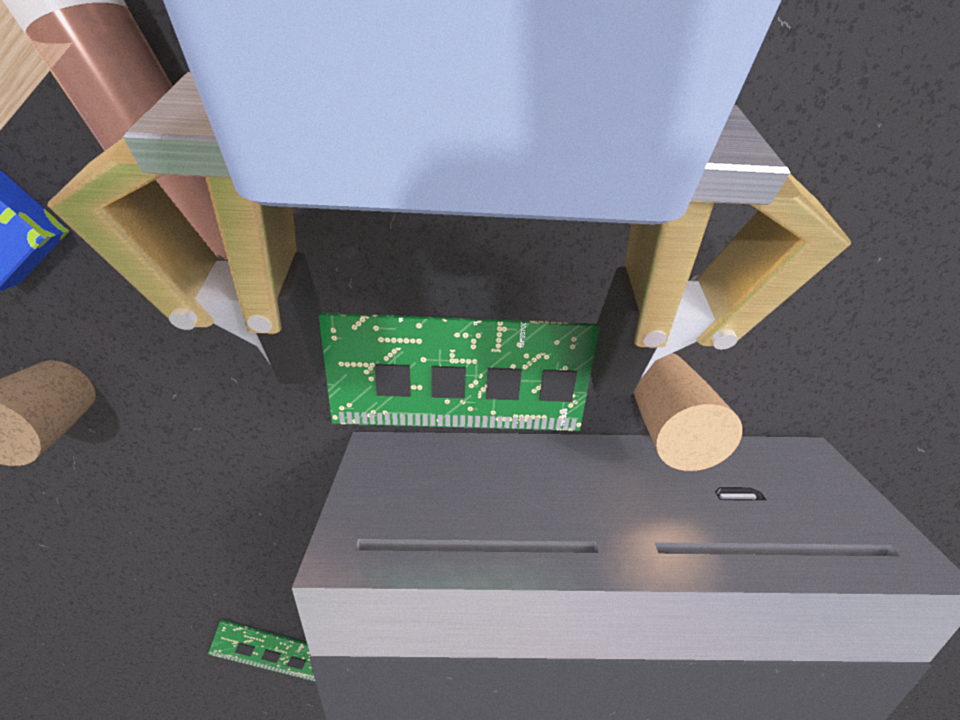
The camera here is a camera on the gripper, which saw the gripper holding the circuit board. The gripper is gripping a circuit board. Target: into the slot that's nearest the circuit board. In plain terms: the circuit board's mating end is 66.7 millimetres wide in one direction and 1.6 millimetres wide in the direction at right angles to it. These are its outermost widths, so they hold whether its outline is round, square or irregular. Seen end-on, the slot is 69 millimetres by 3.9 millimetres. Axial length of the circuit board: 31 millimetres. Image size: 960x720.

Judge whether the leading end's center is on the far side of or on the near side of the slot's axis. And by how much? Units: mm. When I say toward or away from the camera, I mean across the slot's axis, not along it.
Far side, 10.8 mm
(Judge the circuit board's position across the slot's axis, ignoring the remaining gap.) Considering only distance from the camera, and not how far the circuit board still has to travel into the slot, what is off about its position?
It is too far from the camera
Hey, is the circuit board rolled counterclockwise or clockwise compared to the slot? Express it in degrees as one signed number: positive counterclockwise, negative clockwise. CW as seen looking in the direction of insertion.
1
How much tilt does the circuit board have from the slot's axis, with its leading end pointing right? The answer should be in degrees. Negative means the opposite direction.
-2
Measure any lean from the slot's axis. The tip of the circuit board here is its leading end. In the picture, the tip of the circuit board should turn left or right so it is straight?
right
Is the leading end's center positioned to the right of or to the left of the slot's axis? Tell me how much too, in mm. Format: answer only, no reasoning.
Left, 5.5 mm
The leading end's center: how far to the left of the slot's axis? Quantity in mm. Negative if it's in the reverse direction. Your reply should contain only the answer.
5.5
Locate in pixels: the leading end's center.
[457, 425]
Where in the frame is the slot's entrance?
[477, 545]
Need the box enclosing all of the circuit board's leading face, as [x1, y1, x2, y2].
[336, 420, 575, 430]
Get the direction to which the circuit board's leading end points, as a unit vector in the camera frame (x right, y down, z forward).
[-0.05, 0.88, 0.48]
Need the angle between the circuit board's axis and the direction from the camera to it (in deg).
53°
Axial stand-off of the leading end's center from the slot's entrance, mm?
34.6 mm
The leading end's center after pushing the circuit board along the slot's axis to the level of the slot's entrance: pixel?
[458, 516]
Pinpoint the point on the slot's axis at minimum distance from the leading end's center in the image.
[478, 451]
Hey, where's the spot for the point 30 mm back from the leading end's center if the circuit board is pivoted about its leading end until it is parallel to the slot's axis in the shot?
[456, 324]
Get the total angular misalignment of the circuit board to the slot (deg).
2°
